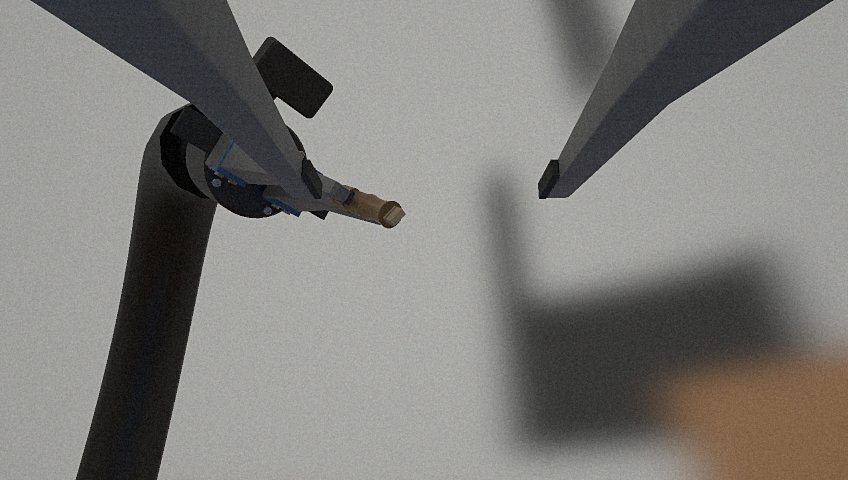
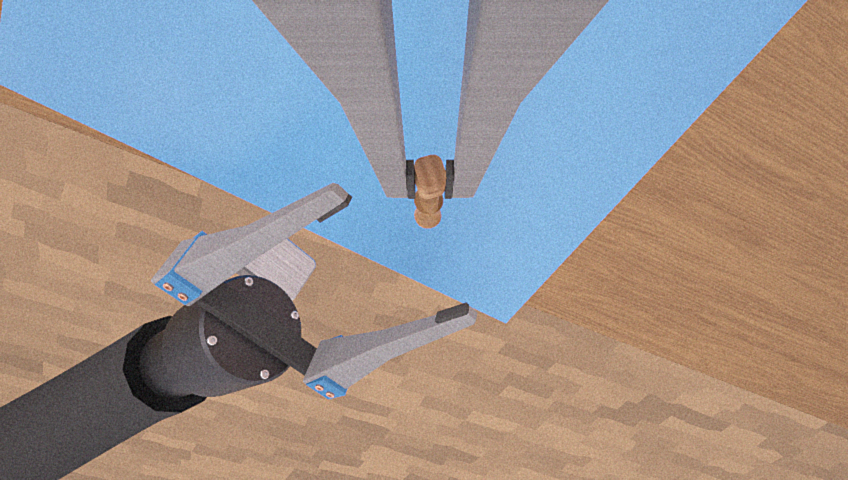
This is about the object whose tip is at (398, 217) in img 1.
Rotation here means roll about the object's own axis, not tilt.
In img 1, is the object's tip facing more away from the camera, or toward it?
Toward
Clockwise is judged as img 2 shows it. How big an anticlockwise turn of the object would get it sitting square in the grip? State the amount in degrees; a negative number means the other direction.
-16
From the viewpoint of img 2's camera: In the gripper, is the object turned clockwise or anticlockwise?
Anticlockwise
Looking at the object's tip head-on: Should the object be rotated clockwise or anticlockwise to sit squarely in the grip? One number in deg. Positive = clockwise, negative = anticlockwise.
-16
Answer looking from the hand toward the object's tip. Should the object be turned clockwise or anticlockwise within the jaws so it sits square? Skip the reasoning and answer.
Clockwise
